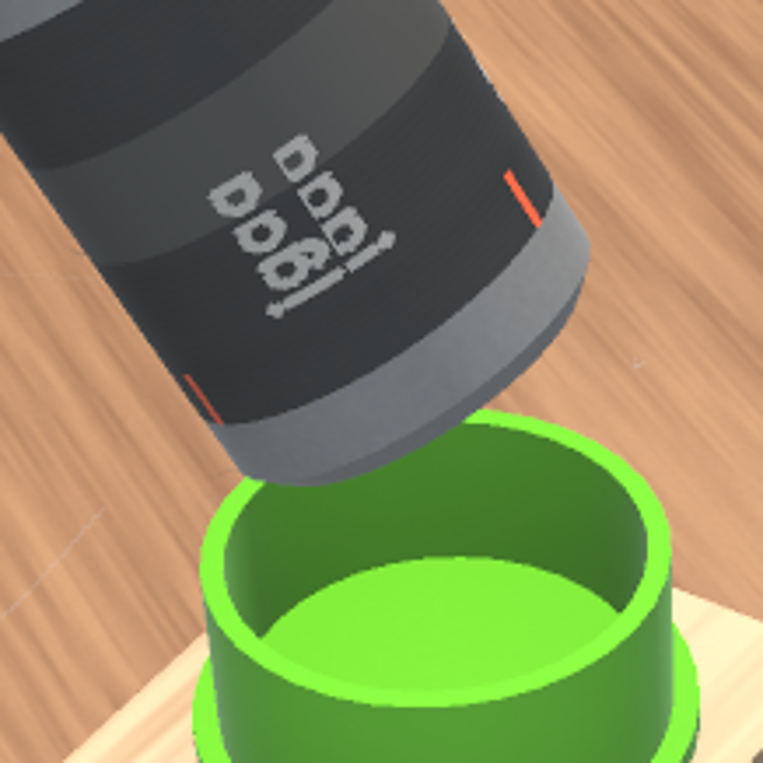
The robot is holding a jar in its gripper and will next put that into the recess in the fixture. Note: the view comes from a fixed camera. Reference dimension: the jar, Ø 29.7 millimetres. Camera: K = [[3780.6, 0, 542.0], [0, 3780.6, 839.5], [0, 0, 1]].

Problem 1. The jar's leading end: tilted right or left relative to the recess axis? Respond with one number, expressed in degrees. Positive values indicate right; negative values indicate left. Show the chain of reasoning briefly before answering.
Leading end at (425, 372)
20 mm back along its center line: (270, 141)
If it were straight, that would be at (408, 131)
The difference has a component of 139.1 px left
At about 14.74 px/mm, that's 139.1 / 14.74 = 9.4 mm
Its tail end leans asin(9.4 / 20) = 28° that way, so its leading end points right
So: 28
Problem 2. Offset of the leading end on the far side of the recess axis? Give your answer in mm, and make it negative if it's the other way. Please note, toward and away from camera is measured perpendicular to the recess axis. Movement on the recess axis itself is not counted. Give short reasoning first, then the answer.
Leading end at (425, 372), recess at (435, 551)
Gap along the axis ≈ 15.9 mm
Pushed straight in, it lands at (437, 547)
Its miss has a component of 3.6 px farther from the camera
Scale that way ≈ 8.55 px/mm
Offset = 3.6 / 8.55 = 0.4 mm
So: 0.4
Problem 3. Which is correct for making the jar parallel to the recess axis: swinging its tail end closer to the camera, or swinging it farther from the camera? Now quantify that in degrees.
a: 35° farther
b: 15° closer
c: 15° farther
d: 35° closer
b
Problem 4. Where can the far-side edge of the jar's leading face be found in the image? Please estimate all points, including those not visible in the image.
(438, 297)
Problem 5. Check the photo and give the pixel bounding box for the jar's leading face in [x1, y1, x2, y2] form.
[273, 262, 580, 486]
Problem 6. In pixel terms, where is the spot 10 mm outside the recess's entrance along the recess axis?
(427, 442)
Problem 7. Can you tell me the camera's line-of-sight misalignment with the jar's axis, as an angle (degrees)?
71
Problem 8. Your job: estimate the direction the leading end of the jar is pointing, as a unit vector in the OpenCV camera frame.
[0.52, 0.74, 0.43]
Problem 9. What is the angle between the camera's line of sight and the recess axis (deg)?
51
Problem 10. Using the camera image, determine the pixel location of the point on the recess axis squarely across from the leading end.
(423, 375)
